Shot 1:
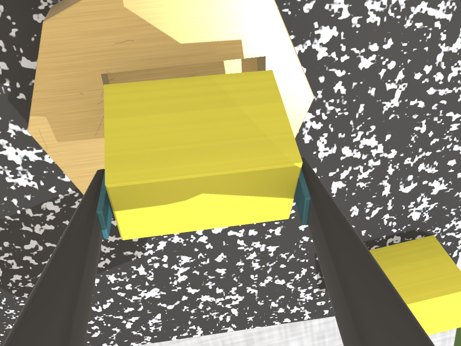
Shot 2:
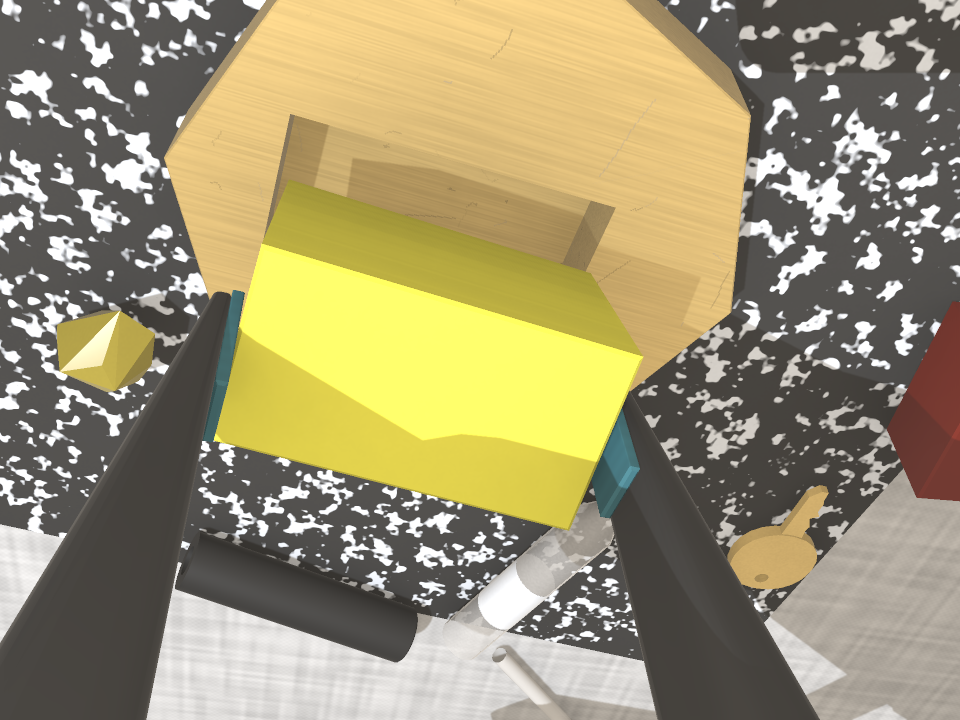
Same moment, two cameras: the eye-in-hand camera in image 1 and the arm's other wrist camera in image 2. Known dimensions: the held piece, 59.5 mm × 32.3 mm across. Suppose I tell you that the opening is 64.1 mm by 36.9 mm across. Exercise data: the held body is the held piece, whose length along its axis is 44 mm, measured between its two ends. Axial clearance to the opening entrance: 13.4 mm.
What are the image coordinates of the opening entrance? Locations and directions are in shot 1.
(189, 107)
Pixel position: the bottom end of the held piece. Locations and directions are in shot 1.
(191, 108)
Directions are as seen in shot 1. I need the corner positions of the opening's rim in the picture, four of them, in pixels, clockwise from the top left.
(100, 74), (265, 56), (266, 137), (118, 155)
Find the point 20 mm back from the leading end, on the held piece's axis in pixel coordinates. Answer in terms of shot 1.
(197, 148)
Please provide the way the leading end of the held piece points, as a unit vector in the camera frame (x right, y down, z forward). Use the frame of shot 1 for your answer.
[-0.17, -0.79, 0.59]
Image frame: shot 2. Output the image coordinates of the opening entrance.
(431, 240)
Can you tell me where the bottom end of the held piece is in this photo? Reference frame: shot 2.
(418, 304)
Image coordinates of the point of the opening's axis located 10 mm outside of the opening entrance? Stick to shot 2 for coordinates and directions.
(429, 269)
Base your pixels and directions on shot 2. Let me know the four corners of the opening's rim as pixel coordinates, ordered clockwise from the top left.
(290, 113), (615, 207), (549, 347), (256, 272)
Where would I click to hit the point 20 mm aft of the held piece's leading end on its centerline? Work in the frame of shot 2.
(421, 342)
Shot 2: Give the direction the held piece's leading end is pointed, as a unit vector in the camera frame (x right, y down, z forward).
[-0.09, -0.38, 0.92]
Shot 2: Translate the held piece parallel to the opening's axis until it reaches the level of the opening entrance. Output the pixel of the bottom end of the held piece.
(422, 265)
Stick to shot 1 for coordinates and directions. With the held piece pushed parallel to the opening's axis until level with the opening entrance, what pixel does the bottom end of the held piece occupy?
(188, 93)
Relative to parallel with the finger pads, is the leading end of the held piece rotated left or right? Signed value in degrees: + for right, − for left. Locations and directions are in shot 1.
-5
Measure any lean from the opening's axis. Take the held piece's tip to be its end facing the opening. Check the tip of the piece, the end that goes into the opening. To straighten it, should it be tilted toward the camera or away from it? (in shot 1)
Away from it
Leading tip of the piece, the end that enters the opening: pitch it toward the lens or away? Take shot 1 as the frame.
Away
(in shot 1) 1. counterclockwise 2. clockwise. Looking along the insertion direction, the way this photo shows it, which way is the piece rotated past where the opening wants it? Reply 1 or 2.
2
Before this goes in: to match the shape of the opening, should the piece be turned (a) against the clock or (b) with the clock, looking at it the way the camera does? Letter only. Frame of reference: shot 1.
a
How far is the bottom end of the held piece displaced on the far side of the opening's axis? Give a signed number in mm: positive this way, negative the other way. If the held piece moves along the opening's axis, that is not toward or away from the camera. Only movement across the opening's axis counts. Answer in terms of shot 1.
-6.2
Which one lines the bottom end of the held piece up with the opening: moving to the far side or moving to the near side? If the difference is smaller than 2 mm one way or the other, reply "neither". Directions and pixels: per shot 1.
far side
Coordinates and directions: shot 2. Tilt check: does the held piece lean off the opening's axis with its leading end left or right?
left
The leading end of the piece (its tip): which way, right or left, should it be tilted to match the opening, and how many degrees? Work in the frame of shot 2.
Right, 3°
